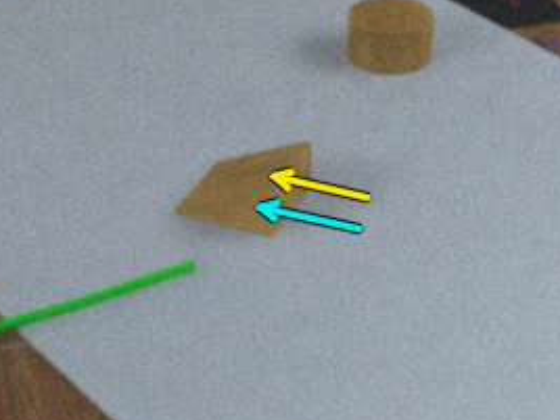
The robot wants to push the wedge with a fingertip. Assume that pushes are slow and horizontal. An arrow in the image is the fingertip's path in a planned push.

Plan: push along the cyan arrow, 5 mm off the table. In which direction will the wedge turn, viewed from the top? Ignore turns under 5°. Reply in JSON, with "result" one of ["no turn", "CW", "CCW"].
{"result": "CW"}
